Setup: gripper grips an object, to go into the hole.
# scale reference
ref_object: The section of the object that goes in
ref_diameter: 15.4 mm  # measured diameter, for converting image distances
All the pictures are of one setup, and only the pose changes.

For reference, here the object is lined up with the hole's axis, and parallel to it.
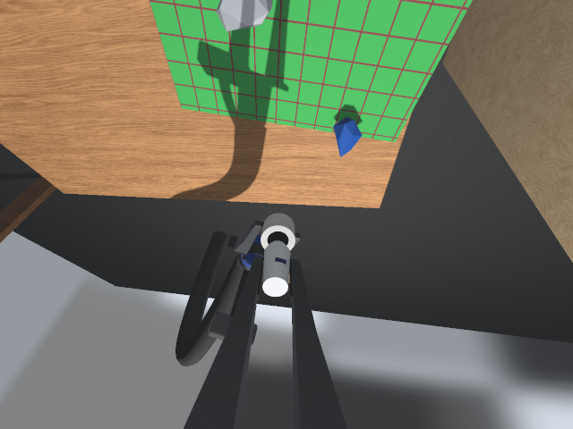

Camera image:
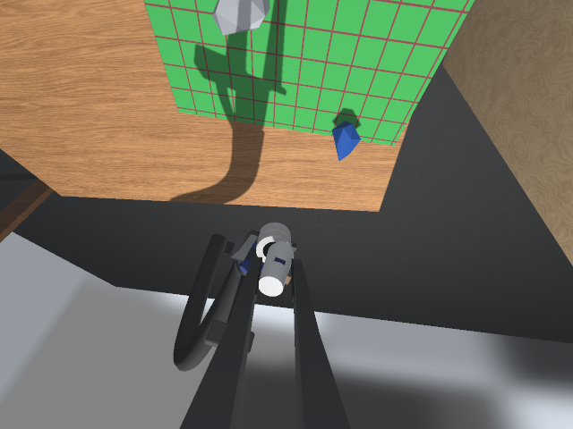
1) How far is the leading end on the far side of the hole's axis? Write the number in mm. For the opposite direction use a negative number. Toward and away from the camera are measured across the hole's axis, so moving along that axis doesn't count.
-6
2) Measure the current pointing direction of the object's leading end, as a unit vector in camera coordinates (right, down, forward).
[0.16, -0.41, 0.90]
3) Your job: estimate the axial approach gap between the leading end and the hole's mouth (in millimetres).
4 mm

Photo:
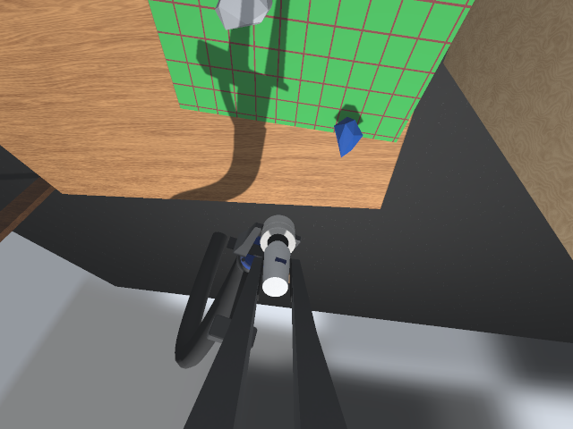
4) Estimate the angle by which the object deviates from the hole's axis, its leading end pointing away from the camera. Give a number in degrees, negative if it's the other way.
0
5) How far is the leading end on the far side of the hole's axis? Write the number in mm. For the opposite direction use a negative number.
0
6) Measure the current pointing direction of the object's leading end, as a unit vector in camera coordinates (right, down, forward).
[0.00, -0.42, 0.91]
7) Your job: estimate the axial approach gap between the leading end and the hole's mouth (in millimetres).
6 mm

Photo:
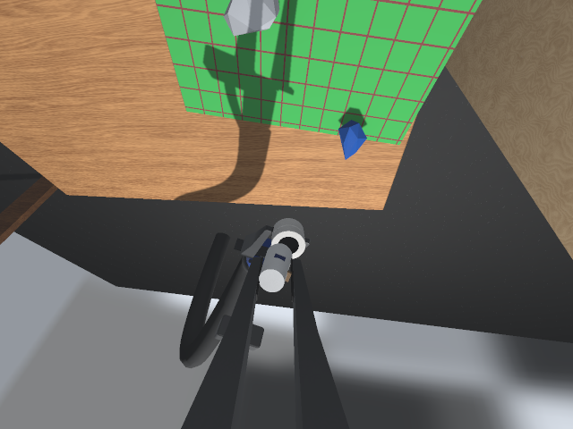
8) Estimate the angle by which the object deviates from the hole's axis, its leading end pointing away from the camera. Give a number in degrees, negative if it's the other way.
10
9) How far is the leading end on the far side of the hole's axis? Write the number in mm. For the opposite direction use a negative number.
-2
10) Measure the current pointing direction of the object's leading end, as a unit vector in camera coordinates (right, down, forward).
[0.11, -0.25, 0.96]
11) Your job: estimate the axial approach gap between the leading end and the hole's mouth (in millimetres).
11 mm
